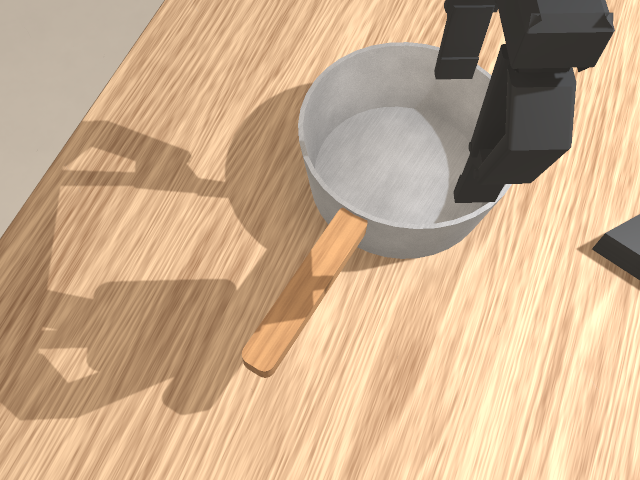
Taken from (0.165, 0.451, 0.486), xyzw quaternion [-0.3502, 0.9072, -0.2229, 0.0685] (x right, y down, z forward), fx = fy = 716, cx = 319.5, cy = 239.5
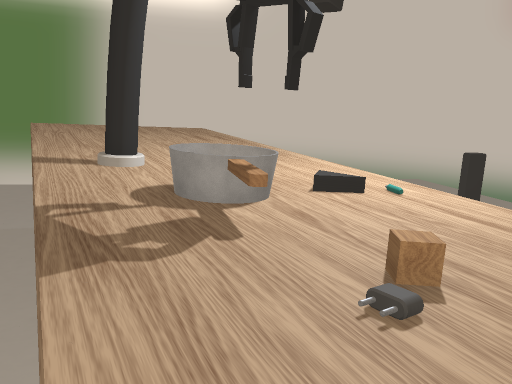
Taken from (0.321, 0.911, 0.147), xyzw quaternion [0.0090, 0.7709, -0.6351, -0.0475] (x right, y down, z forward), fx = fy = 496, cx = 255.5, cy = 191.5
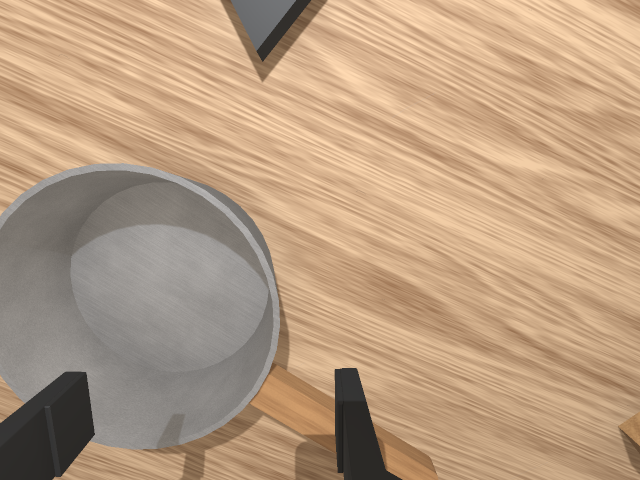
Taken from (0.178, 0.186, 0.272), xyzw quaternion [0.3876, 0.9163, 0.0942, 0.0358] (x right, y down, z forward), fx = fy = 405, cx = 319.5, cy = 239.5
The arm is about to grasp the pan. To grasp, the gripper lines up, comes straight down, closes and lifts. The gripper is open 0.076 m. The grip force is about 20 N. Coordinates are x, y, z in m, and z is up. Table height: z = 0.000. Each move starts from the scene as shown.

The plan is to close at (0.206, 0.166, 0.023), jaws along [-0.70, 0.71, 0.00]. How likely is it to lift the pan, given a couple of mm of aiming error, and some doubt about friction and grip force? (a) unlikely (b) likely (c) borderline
a

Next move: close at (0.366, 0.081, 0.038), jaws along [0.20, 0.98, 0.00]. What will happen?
A finger hits the pan on the way in.

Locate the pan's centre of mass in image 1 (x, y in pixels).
(399, 167)
